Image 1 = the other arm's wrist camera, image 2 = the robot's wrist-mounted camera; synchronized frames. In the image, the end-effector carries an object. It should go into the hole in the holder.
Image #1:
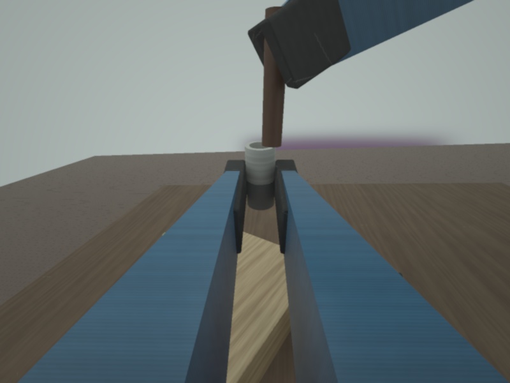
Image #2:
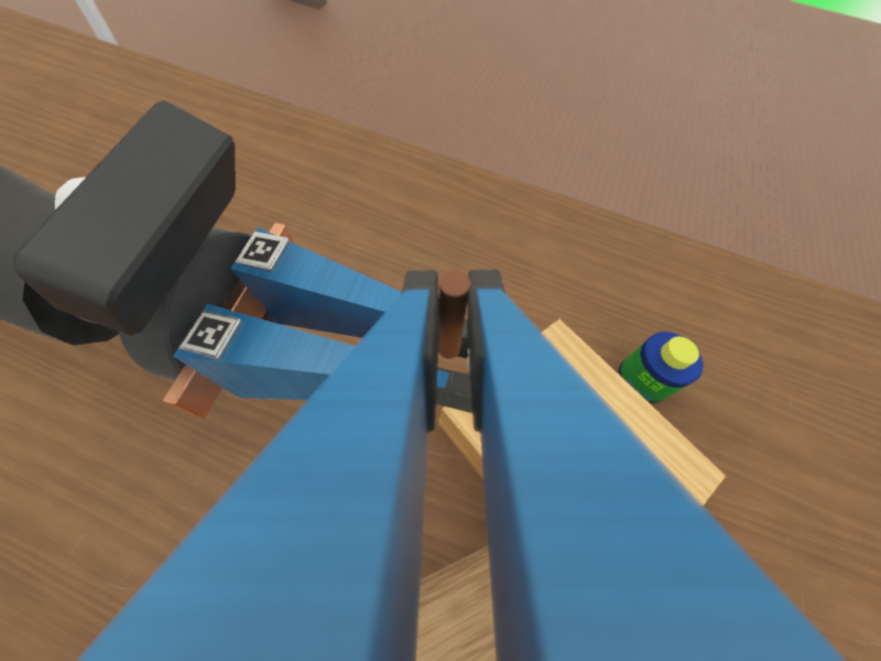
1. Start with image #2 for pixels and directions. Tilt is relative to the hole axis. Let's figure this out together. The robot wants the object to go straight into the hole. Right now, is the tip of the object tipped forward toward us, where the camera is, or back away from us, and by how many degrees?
Back away from us, 2 degrees.
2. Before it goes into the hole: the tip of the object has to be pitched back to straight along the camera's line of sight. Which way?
Toward the lens
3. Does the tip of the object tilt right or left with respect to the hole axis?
Left
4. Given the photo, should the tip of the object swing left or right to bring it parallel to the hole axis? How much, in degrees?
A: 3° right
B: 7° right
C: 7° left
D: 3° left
A
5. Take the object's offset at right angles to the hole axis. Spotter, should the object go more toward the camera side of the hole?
No
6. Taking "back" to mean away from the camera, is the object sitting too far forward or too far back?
too far forward
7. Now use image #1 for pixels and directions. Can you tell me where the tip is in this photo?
(271, 145)
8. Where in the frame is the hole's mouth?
(260, 145)
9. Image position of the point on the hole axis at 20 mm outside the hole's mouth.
(259, 98)
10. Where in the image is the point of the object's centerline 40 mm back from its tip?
(277, 21)
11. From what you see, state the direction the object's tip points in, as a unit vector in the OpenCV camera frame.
[-0.01, 0.90, 0.43]
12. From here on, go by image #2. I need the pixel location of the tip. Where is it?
(448, 348)
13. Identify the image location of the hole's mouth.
(487, 351)
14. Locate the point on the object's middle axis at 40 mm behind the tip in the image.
(454, 288)
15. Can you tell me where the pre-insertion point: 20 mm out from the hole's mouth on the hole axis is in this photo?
(492, 324)
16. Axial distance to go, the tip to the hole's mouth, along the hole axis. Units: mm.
4 mm
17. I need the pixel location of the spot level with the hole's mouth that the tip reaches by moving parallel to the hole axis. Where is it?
(448, 353)
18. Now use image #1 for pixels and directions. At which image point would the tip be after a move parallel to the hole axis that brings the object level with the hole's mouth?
(271, 155)
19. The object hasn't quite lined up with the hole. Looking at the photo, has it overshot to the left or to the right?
It has overshot to the right.
